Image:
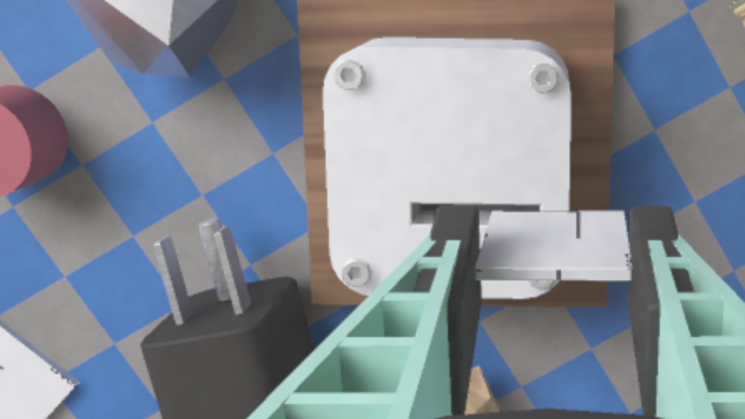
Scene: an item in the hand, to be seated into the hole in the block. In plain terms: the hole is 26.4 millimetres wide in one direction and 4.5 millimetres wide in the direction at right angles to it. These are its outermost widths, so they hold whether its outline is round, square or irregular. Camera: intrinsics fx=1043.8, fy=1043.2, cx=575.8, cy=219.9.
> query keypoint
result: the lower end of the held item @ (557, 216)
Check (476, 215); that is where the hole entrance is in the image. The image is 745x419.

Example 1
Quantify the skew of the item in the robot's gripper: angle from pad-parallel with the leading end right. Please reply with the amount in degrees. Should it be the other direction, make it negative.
1
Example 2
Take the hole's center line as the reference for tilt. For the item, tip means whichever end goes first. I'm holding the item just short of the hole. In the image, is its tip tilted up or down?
Up
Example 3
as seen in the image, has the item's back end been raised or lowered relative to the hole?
it's been lowered.
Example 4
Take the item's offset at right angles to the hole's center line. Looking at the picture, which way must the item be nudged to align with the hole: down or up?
Down
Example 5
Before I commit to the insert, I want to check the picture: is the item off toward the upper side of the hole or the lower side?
It's off toward the upper side in the picture.
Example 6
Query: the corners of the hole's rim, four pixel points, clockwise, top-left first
(411, 203), (540, 205), (540, 226), (412, 224)
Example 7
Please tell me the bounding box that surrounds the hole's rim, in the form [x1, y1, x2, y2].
[411, 203, 540, 226]
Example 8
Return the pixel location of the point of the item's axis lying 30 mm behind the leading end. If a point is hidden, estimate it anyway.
(554, 270)
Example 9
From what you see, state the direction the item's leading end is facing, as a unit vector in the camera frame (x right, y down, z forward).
[0.00, -0.28, 0.96]
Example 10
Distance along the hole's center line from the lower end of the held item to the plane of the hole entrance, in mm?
Can't tell exactly from nearly end-on: probably 21 to 43 mm. A side view would help.
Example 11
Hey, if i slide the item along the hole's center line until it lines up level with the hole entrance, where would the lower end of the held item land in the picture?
(557, 187)
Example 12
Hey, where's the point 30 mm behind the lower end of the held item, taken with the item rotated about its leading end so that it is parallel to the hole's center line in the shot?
(558, 264)
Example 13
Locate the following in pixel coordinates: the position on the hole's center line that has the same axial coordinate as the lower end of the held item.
(466, 246)
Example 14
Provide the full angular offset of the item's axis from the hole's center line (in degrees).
2 degrees
